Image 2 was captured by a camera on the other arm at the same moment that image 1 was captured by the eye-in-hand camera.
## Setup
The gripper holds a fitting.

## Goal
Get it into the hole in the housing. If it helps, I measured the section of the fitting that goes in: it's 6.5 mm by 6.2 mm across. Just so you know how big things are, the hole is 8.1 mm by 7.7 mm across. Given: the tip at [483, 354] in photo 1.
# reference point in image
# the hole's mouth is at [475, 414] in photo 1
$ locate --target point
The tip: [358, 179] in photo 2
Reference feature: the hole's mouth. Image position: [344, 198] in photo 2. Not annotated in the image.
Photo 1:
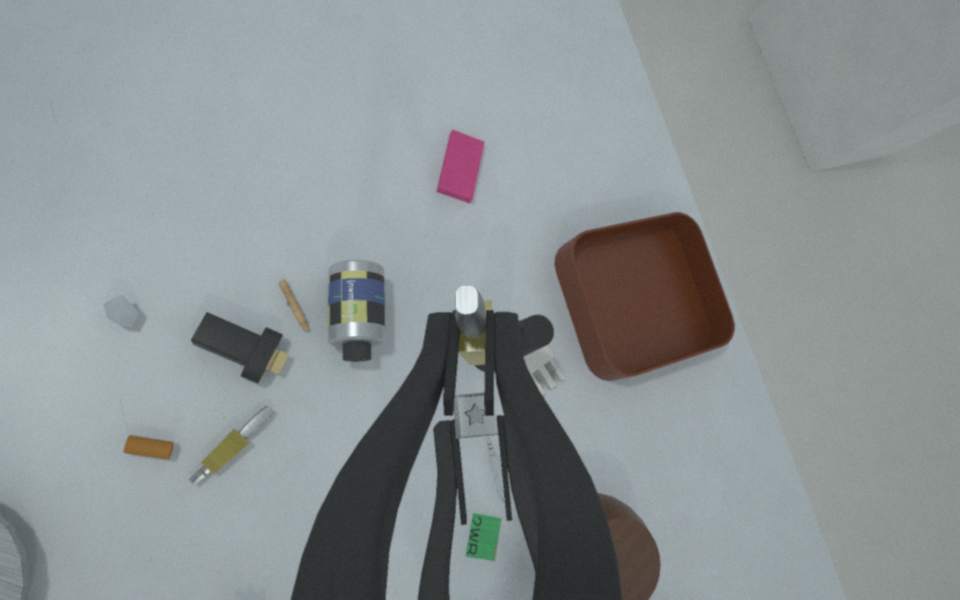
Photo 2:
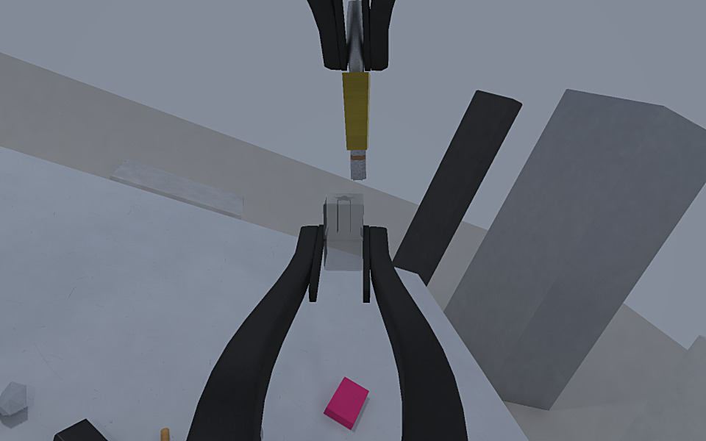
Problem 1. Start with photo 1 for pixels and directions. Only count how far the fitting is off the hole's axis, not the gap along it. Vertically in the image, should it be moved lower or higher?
Lower
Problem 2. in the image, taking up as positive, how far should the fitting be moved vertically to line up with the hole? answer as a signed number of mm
-21 mm
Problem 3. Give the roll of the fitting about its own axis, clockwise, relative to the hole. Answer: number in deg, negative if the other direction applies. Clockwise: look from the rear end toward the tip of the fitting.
4
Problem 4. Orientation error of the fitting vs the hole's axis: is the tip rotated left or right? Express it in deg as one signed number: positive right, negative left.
2
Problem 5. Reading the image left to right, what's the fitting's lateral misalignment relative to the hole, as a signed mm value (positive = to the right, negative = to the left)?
+3 mm
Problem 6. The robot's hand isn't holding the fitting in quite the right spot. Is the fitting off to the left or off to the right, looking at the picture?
It's off to the right.
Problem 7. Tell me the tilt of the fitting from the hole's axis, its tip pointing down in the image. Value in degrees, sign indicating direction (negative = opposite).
5
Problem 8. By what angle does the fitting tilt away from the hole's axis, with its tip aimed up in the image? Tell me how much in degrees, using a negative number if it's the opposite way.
-5
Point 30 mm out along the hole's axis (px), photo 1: [471, 414]
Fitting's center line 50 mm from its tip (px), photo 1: [472, 318]
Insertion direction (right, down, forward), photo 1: [0.03, 0.20, 0.98]
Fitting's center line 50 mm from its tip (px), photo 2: [356, 53]
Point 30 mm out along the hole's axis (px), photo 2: [344, 117]
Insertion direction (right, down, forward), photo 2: [-0.01, 0.95, 0.32]
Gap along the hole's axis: 2 mm
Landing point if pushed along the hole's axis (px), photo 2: [358, 185]
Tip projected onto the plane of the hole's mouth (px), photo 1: [484, 355]
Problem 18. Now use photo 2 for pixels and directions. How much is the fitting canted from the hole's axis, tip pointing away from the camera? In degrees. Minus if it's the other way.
-5
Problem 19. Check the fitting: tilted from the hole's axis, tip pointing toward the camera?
Yes
